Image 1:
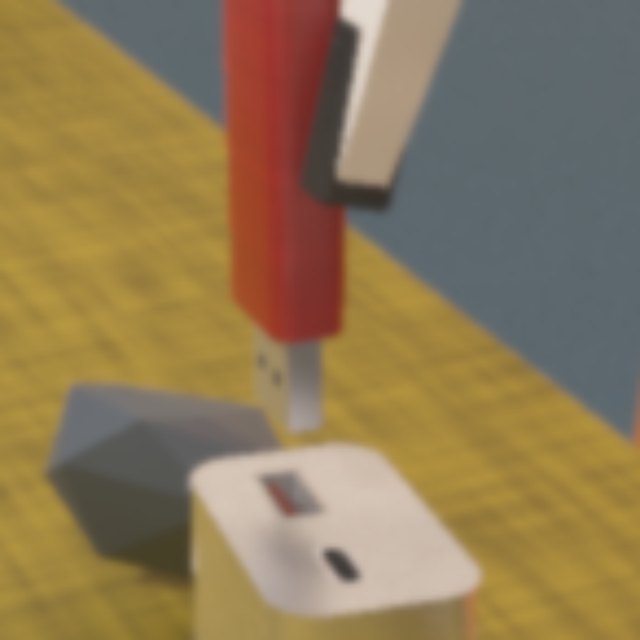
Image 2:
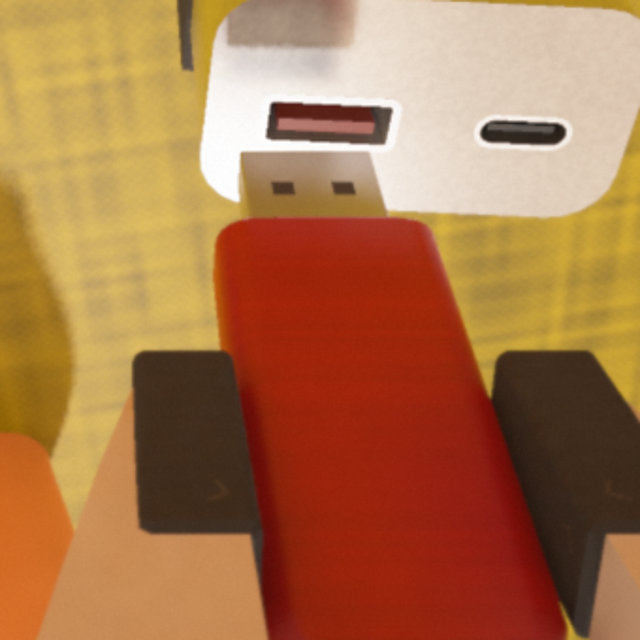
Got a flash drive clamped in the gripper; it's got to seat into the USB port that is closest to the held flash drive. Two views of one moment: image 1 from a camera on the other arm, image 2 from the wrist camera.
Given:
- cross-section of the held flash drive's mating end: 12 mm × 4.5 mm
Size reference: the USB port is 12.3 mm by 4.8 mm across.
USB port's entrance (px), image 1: (290, 494)
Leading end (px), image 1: (288, 411)
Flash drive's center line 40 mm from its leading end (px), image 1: (284, 72)
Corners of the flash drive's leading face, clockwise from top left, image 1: (253, 396), (288, 390), (323, 428), (287, 434)
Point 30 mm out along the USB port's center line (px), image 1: (290, 252)
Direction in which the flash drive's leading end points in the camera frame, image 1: [0.03, 0.85, 0.53]
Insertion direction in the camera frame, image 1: [0.02, 0.86, 0.51]
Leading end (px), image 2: (302, 168)
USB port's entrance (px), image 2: (328, 123)
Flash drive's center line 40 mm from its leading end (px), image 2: (385, 549)
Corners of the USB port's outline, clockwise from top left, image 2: (269, 100), (394, 106), (385, 145), (264, 140)
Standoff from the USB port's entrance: 9.0 mm
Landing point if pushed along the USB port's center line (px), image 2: (291, 114)
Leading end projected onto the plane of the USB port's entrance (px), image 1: (287, 480)

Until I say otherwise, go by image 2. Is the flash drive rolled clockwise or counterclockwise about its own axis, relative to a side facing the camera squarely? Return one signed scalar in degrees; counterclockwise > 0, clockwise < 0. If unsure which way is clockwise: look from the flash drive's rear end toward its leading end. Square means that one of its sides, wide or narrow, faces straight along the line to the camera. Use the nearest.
-14

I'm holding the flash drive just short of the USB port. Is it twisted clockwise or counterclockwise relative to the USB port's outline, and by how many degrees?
Counterclockwise, 3 degrees.

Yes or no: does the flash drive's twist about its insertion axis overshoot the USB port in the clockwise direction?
No

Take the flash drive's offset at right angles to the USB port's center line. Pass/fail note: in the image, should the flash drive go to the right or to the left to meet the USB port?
To the right

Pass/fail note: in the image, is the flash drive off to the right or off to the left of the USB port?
Off to the left

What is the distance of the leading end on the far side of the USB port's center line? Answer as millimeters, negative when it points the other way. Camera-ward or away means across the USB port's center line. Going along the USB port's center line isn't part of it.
-2.1

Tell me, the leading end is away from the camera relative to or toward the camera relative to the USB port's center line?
Toward

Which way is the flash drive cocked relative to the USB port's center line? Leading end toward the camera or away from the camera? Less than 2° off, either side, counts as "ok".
ok

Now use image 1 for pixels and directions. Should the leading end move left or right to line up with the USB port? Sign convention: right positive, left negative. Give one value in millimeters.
0.3

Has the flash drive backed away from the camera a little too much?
Yes
